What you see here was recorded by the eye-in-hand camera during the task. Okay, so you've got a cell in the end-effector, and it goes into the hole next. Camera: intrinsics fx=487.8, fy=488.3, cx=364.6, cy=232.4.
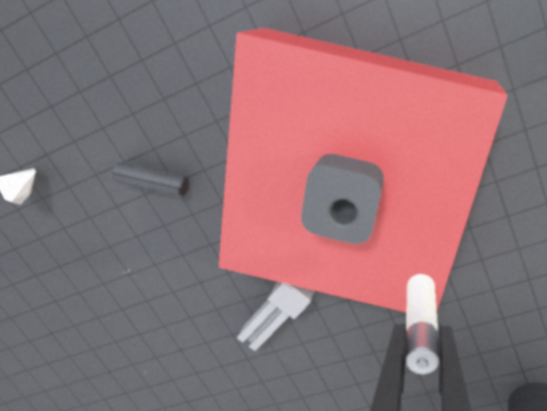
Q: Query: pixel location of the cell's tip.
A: [420, 285]
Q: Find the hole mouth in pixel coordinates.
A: [342, 213]
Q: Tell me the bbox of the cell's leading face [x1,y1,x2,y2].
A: [408, 274, 433, 296]
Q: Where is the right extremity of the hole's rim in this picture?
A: [356, 215]
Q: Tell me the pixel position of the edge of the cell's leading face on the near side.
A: [423, 274]
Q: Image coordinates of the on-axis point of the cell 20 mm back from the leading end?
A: [421, 316]
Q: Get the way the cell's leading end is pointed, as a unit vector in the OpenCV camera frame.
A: [0.09, -0.44, 0.89]
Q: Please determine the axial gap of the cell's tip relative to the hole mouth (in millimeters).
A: 12
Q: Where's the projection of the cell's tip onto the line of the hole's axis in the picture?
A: [338, 225]
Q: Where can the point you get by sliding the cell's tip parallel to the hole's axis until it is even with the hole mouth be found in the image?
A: [421, 270]
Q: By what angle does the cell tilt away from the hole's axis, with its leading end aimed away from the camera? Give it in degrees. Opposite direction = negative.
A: -0.4
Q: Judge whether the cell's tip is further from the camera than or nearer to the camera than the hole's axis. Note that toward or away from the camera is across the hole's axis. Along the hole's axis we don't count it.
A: Further
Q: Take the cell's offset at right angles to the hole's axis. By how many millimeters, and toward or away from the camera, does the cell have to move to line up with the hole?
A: 19 mm toward the camera.
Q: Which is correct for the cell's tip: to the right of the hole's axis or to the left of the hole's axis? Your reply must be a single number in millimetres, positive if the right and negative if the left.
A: +36
